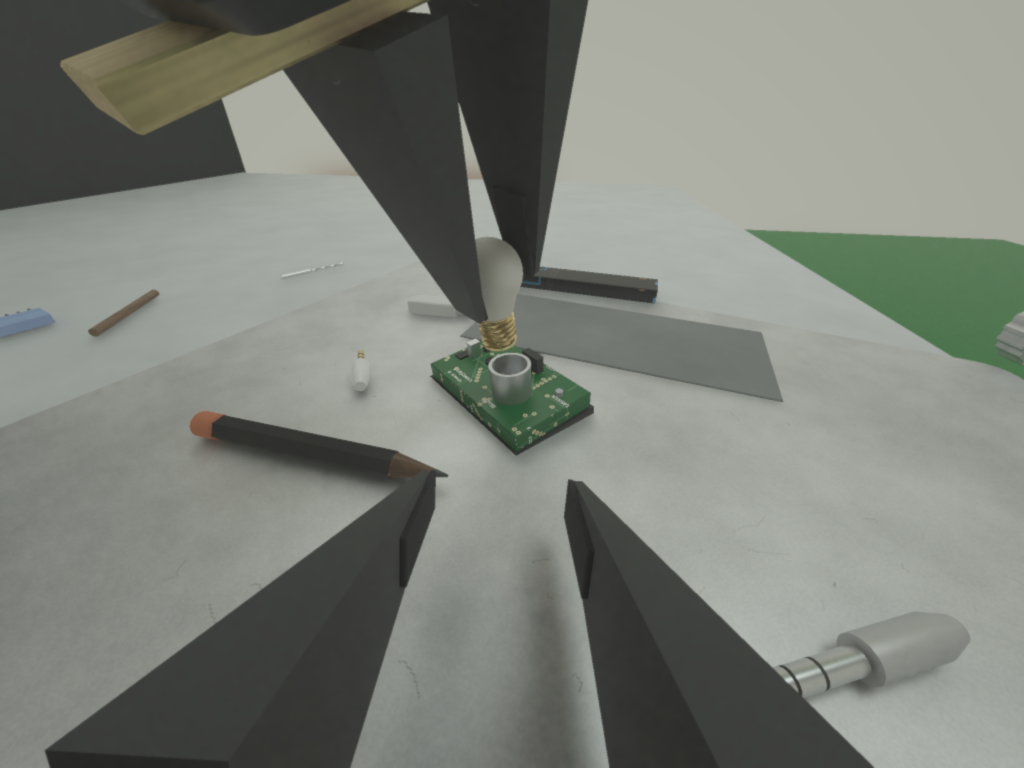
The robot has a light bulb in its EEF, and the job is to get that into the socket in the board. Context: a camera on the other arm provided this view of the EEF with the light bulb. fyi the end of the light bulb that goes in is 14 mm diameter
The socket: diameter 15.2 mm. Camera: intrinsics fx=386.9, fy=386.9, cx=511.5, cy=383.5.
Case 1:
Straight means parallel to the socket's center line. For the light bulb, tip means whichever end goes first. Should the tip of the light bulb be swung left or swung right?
It should be swung left.

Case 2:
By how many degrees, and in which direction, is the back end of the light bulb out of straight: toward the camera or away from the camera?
5°, toward the camera

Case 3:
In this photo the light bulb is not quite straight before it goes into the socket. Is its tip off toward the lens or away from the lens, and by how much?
Away from the lens, 5°

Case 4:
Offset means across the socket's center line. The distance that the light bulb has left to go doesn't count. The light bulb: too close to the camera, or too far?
Too close

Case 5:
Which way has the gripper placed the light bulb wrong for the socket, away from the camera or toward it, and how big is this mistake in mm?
Toward the camera, 2.0 mm.

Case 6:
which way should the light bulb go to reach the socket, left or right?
right

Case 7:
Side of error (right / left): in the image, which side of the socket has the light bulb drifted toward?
Left

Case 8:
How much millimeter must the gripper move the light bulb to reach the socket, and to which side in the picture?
3.2 mm to the right
